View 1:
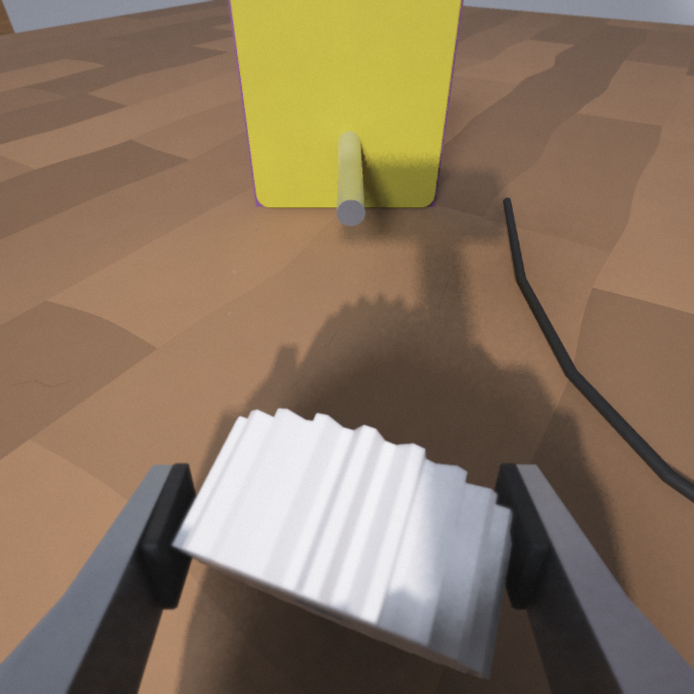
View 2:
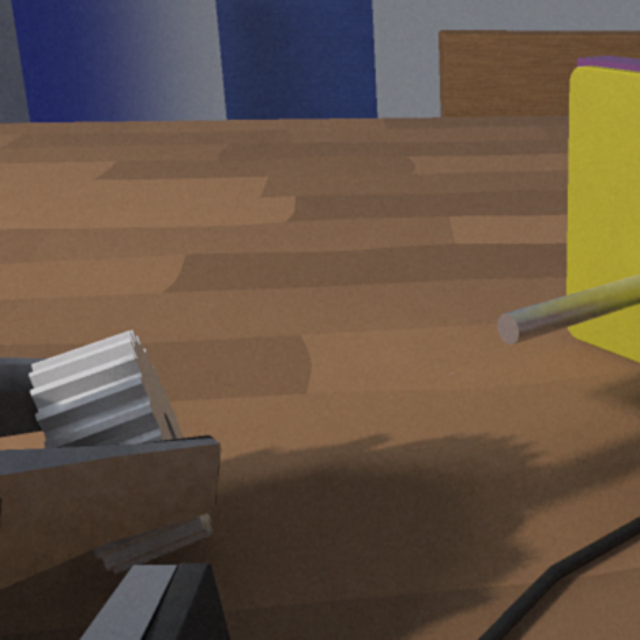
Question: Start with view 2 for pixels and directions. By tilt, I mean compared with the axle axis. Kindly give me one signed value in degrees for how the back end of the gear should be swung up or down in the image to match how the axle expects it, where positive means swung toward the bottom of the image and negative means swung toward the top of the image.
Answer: -4°

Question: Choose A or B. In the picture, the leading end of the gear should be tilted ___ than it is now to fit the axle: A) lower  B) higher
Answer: A

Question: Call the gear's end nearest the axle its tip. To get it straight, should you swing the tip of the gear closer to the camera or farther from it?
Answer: farther

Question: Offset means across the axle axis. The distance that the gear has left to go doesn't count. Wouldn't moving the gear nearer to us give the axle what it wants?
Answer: No

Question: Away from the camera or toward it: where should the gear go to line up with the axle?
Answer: Away from it

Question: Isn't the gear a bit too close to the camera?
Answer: Yes
